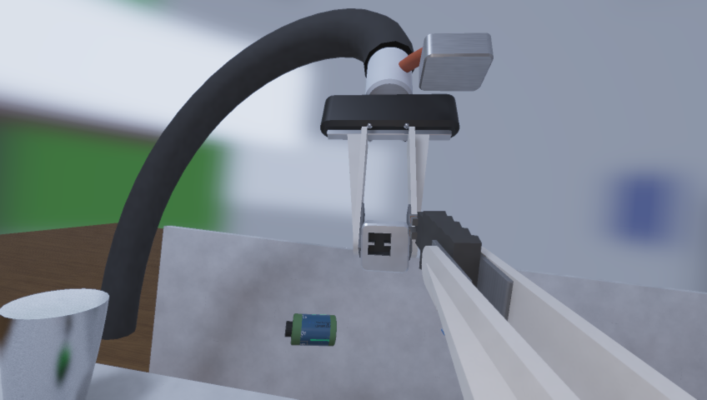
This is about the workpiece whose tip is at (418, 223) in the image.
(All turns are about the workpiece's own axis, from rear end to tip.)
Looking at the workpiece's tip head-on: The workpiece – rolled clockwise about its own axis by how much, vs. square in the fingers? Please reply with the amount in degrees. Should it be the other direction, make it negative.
0
